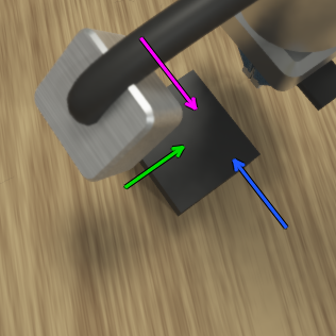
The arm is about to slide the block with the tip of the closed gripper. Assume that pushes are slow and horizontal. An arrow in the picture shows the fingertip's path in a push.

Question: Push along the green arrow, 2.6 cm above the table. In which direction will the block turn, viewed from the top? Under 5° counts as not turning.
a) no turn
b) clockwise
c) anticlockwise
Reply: a
